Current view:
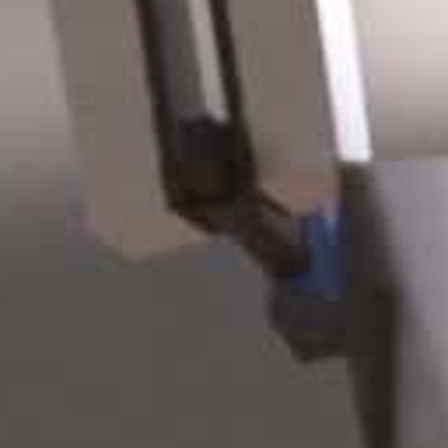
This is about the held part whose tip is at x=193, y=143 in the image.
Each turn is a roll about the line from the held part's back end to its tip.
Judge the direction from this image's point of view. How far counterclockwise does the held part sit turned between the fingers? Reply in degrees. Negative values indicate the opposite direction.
-2

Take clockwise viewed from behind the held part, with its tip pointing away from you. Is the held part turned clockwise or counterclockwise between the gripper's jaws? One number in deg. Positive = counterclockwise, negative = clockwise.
2
